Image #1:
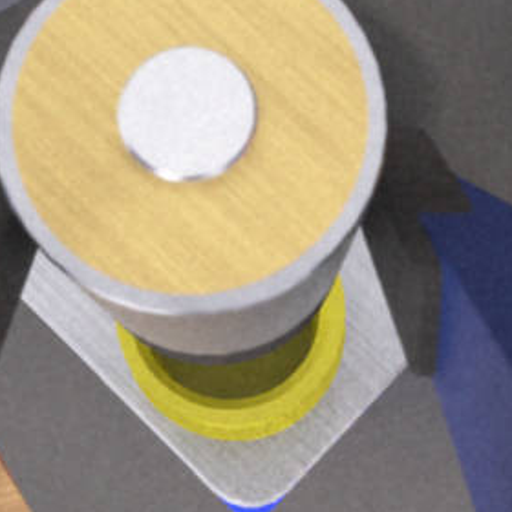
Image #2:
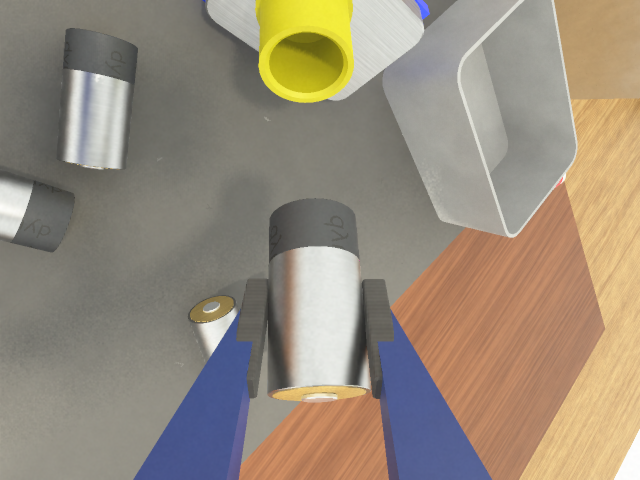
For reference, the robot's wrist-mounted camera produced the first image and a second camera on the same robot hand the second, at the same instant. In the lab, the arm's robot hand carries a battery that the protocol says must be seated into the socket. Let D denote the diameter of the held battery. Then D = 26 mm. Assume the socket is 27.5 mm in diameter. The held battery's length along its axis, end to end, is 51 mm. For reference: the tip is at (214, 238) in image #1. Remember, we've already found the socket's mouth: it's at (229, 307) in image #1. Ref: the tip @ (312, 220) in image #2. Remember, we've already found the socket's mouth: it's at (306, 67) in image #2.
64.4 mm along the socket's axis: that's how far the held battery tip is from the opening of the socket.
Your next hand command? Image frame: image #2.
It's lined up and straight, so guide it straight in.
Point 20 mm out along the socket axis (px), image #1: (225, 291)
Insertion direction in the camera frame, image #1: [0.06, 0.22, 0.97]
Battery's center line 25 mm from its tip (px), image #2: (315, 299)
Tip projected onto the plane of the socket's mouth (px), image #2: (306, 68)
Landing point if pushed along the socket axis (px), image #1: (229, 306)
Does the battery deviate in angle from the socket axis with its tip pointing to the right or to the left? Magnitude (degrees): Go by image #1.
0°
